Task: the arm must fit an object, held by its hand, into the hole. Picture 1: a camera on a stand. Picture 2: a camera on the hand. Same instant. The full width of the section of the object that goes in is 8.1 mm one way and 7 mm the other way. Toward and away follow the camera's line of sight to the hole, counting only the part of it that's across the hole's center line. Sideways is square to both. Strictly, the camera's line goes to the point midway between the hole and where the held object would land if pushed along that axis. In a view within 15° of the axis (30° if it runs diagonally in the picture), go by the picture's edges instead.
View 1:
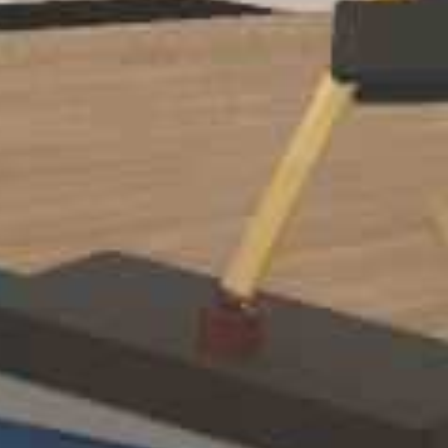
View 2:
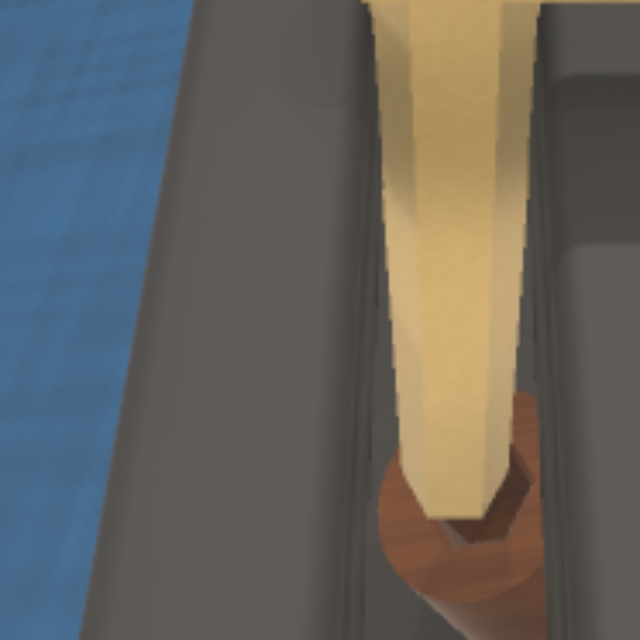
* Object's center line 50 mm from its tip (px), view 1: x=329, y=104
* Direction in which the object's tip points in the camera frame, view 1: [-0.45, 0.89, 0.05]
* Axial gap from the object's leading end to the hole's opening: 3.5 mm
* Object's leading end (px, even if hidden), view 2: x=455, y=473
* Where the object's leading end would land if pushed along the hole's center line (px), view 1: x=233, y=307

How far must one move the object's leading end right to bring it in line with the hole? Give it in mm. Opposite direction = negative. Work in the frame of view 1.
+0.1
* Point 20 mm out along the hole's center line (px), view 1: x=246, y=226

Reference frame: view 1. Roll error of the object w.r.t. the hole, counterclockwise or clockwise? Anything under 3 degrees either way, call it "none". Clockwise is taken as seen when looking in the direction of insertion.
none
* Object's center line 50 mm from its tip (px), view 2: x=455, y=205
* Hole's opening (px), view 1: x=233, y=307
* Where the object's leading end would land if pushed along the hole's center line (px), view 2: x=473, y=492

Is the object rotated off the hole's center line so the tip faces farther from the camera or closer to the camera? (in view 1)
Closer

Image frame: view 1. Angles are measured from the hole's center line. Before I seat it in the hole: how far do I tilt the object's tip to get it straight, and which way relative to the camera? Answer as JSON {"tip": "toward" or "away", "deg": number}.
{"tip": "away", "deg": 19}
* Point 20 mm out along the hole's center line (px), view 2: x=363, y=374
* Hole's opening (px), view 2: x=476, y=491

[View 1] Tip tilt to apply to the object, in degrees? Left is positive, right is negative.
-18°
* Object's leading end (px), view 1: x=235, y=293
